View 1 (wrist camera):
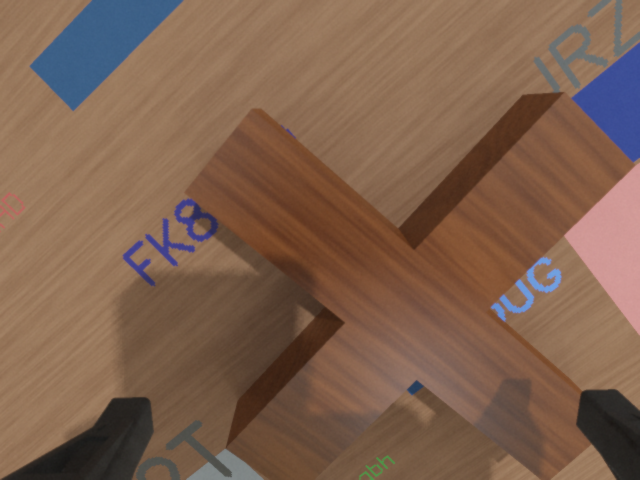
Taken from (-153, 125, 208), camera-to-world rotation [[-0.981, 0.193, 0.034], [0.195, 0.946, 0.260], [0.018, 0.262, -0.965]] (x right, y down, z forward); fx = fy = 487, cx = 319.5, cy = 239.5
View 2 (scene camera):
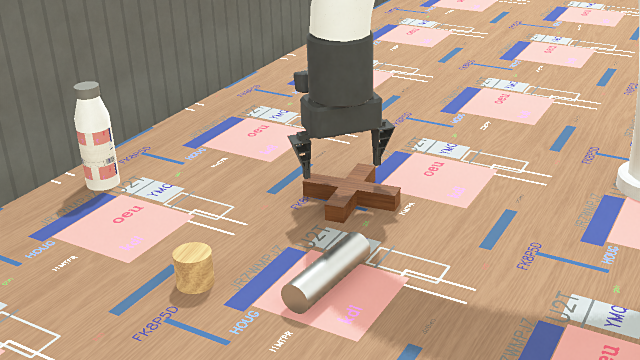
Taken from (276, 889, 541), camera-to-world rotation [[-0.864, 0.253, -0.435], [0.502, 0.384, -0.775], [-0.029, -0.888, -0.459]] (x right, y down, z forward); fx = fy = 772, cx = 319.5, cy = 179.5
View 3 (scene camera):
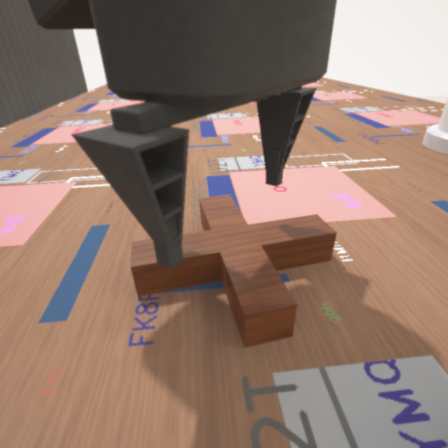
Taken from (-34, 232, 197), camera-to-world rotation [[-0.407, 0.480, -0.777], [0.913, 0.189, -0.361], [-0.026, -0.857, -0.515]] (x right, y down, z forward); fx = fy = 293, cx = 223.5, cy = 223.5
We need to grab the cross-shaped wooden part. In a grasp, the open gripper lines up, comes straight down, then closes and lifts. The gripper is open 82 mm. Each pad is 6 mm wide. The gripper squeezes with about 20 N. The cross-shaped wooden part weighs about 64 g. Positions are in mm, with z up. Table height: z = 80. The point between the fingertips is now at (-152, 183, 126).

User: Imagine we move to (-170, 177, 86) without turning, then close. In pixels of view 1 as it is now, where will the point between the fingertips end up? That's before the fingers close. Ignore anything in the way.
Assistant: (411, 291)

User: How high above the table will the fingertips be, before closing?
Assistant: 6 mm

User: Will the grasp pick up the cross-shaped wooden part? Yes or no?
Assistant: Yes
